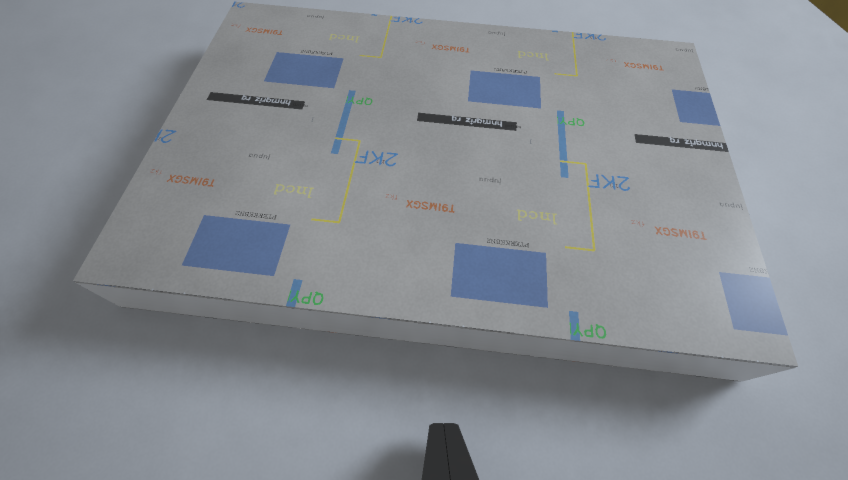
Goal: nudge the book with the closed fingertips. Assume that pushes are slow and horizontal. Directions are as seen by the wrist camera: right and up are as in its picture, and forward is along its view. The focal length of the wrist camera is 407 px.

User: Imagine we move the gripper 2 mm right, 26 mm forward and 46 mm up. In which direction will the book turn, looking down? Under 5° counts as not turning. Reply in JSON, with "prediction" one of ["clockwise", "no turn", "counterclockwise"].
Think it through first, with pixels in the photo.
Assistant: The push goes from (443, 434) to (445, 261).
In the photo, it goes mostly up.
The center of mass is at (443, 158). Projected to the push's height, it's at (442, 168).
The push's line passes through the center of mass.
Pushing up, through the center of mass, slides it with almost no turn.
Answer: {"prediction": "no turn"}

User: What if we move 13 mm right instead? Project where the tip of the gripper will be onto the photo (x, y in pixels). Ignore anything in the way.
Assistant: (489, 434)

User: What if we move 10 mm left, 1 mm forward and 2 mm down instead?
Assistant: (407, 441)

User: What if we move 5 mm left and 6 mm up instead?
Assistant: (424, 412)
